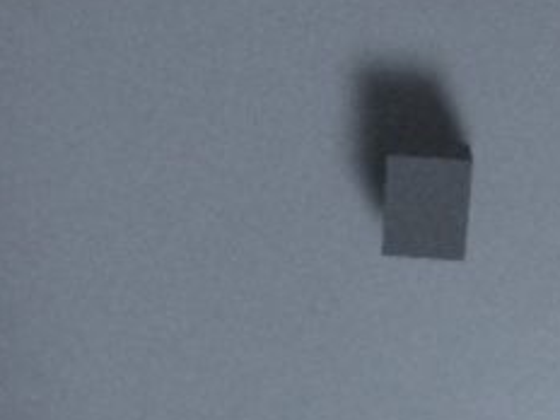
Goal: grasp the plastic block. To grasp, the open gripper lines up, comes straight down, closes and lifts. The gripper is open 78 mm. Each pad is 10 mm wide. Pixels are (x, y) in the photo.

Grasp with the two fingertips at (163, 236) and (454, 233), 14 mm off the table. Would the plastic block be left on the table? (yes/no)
yes
